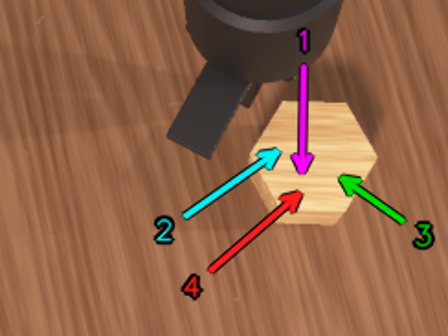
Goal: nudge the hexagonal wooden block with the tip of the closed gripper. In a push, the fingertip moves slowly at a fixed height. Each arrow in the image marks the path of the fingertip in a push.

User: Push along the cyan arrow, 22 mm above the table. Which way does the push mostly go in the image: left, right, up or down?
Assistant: right

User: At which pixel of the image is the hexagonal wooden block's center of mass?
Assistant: (309, 165)

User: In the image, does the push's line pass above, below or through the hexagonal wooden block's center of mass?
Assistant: Above it

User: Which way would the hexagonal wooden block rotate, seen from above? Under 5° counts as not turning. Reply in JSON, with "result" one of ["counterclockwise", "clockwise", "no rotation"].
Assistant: {"result": "clockwise"}
